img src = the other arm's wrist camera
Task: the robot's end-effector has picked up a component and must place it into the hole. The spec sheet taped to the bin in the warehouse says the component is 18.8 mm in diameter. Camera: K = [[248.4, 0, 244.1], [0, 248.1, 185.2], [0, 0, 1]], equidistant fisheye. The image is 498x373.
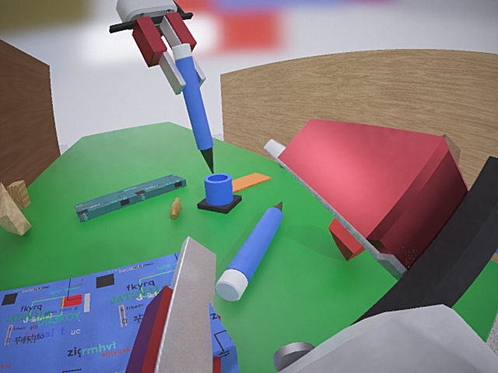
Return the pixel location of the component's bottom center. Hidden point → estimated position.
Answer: (213, 173)

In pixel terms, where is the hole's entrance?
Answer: (217, 177)

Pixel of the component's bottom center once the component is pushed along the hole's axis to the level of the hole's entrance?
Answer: (213, 178)

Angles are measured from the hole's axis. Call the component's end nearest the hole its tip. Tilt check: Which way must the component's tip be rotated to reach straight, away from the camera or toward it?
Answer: The tip must be rotated 7° toward the camera.

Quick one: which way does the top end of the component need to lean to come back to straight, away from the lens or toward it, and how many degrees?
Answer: Away from the lens, 7°

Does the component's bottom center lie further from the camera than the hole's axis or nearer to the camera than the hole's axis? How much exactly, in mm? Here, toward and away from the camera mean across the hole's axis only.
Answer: Can't tell exactly from this view: probably between 8.0 mm nearer and 7.0 mm further. I'd look again from closer, or from another side.
